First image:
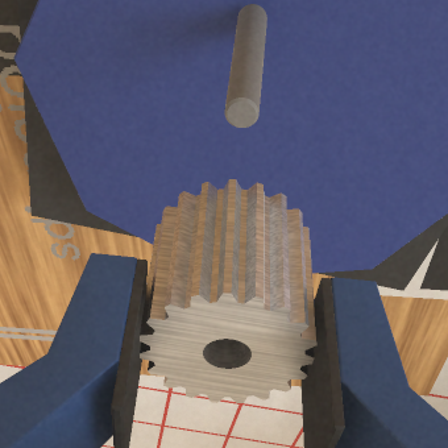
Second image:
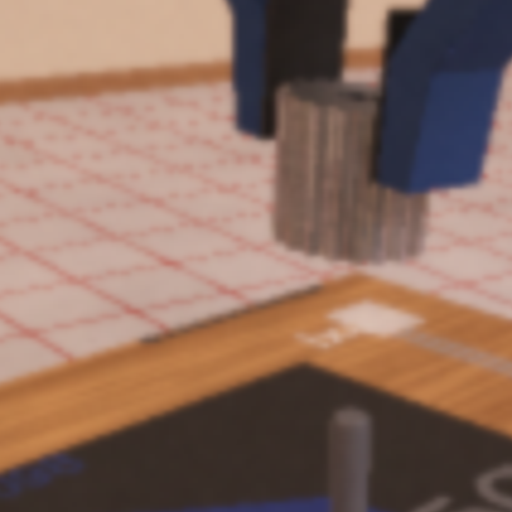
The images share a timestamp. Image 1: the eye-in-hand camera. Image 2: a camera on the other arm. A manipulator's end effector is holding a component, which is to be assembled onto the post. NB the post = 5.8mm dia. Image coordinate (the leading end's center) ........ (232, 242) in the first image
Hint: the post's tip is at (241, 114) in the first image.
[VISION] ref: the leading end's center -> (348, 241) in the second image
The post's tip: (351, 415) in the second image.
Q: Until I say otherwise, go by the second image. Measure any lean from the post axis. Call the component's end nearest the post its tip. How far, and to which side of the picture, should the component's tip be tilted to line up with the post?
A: 4° to the right

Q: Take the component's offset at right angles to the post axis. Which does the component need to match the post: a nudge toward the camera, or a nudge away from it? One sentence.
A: It needs a nudge away from the camera.

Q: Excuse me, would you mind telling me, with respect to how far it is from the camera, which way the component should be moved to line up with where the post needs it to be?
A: Farther from the camera
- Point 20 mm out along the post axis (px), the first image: (232, 194)
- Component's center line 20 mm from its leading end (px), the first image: (227, 352)
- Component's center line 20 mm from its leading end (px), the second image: (360, 99)
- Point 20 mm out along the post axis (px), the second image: (353, 290)
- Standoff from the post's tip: 28 mm
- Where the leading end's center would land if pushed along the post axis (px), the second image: (344, 420)
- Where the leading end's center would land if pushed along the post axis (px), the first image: (244, 125)

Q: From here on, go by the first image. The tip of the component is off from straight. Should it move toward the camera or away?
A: toward

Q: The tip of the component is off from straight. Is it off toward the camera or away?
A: away
